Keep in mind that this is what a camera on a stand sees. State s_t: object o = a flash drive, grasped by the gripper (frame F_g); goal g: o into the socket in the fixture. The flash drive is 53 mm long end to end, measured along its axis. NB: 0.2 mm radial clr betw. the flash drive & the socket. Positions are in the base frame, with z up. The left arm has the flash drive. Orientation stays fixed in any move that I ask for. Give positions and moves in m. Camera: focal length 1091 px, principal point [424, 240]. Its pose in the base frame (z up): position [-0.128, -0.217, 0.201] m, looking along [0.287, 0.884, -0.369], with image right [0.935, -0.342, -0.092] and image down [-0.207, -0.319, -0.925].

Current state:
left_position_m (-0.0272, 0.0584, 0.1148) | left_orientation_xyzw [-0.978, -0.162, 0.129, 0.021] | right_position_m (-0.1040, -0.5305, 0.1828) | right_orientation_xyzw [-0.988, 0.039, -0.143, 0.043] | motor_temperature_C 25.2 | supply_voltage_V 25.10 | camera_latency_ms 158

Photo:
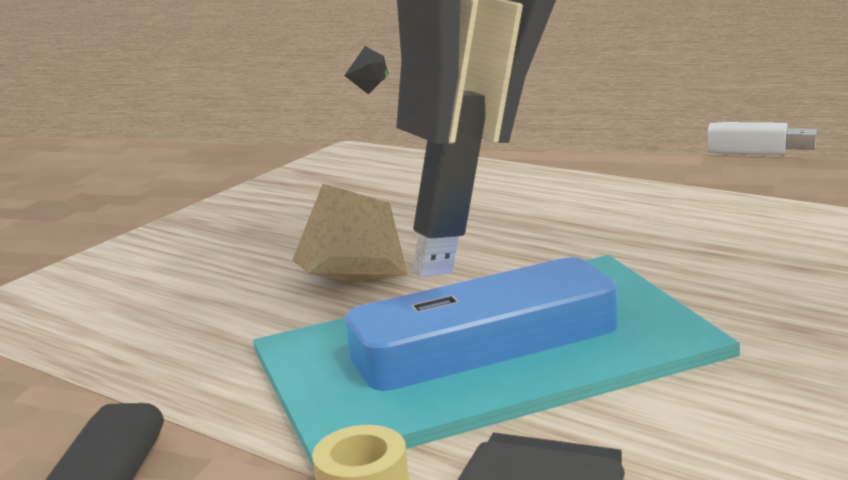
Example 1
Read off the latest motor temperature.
25.2 C

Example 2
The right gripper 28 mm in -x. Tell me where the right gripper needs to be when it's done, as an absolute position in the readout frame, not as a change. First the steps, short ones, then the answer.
Now at (-0.1040, -0.5305, 0.1828)
Move by (-0.0280, 0.0000, 0.0000)
x: -0.1040 - 0.0280 = -0.1320
y: -0.5305 + 0.0000 = -0.5305
z: 0.1828 + 0.0000 = 0.1828
Final answer: (-0.1320, -0.5305, 0.1828)

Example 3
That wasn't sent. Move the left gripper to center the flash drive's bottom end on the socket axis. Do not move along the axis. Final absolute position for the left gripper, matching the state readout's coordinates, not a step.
(-0.0272, 0.0585, 0.1148)
